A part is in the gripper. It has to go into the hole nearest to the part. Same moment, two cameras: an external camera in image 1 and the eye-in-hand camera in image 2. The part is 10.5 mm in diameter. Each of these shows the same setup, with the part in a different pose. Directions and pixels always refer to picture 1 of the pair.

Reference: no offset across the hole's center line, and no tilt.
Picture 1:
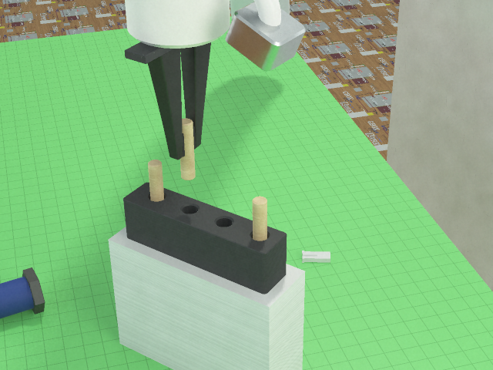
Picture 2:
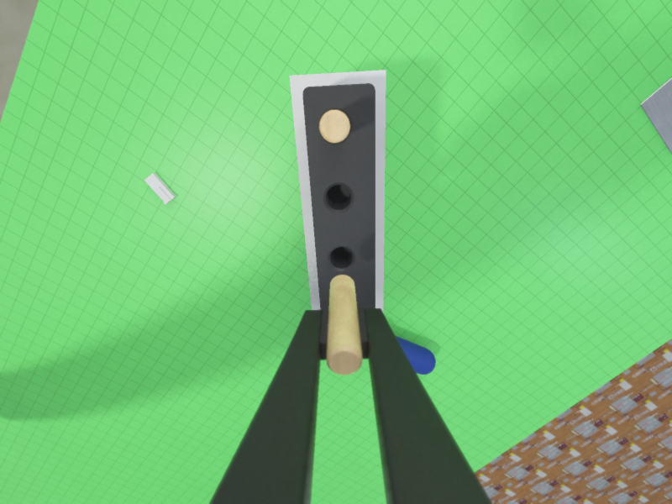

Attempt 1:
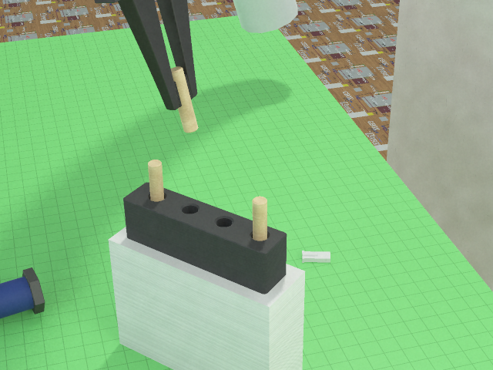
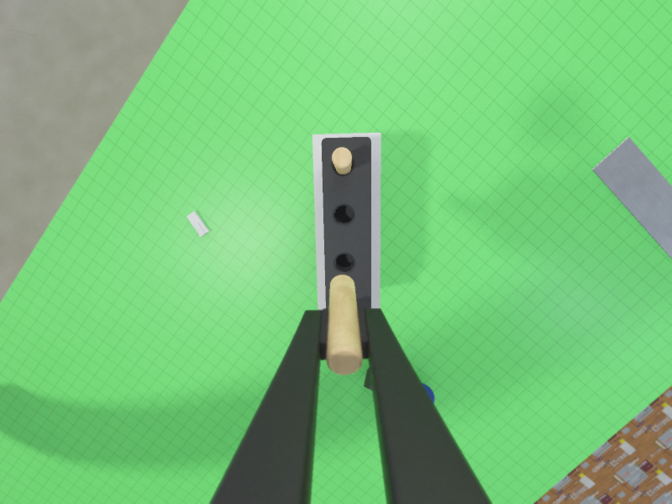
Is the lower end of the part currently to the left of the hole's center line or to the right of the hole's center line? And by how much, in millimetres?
Right, 4 mm
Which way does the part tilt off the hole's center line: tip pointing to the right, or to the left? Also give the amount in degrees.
Right, 11.1 degrees
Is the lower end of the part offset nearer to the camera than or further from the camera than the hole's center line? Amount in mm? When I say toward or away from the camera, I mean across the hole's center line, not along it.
Nearer, 3 mm
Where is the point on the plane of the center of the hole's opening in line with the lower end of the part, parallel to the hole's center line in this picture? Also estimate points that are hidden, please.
(195, 210)
